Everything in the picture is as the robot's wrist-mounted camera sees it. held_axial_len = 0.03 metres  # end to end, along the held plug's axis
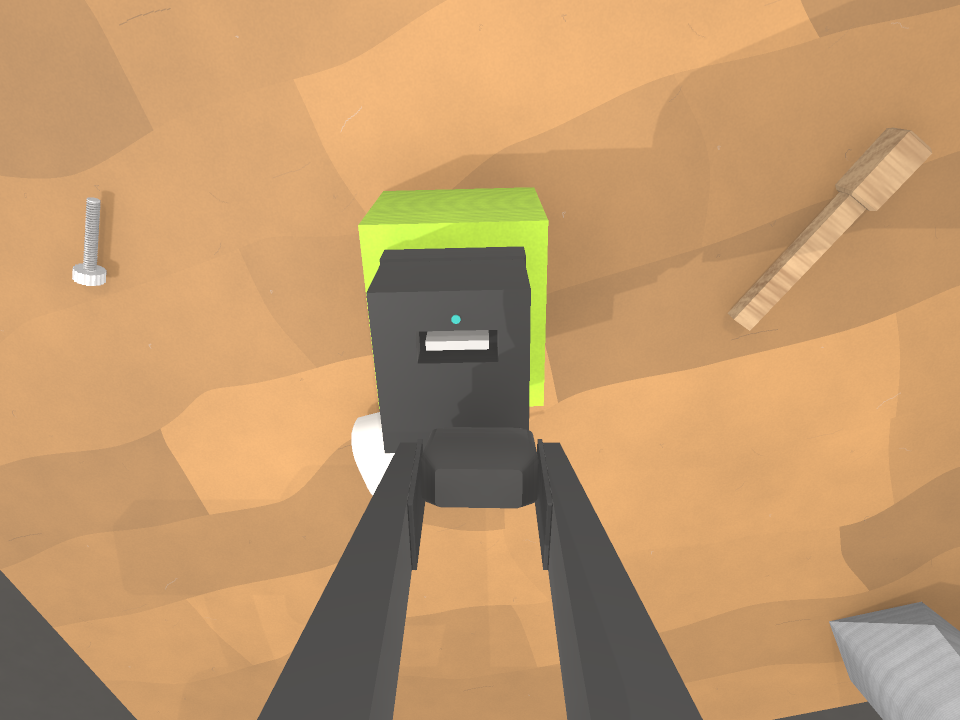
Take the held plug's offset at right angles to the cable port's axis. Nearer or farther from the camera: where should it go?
nearer
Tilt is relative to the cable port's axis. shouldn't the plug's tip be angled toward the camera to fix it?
yes
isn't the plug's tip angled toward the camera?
no
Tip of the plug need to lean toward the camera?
Yes
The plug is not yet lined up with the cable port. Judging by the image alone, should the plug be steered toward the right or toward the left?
Toward the left
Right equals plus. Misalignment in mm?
6.4 mm
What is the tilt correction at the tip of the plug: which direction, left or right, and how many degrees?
Left, 2.2°
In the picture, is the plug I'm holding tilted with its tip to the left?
No
